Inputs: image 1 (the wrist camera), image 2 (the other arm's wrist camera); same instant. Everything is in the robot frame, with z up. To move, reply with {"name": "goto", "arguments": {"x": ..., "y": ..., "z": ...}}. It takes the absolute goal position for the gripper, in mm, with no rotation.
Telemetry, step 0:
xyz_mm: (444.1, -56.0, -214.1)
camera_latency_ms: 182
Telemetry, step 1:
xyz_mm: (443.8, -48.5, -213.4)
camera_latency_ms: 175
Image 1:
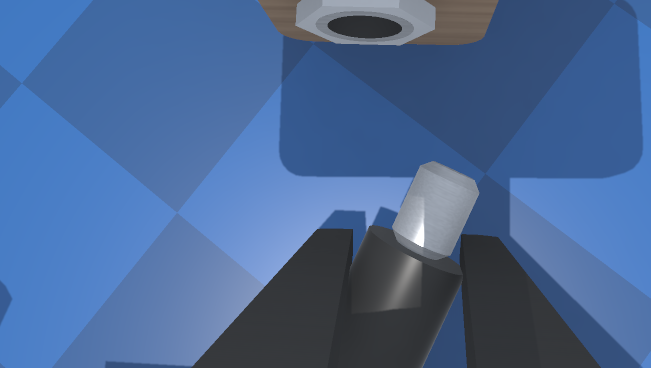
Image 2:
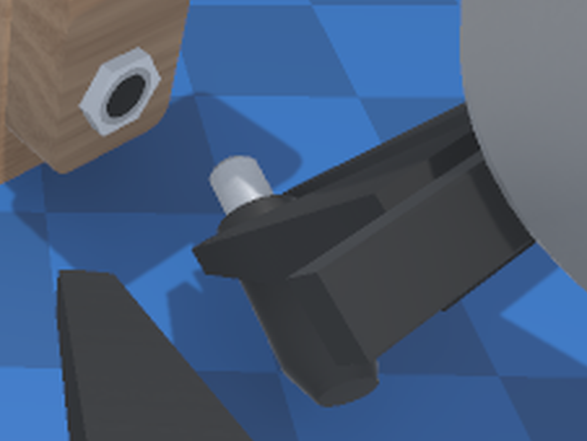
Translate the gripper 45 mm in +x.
{"name": "goto", "arguments": {"x": 488.8, "y": -48.5, "z": -213.4}}
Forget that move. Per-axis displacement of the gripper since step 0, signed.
(-0.3, 7.5, 0.7)
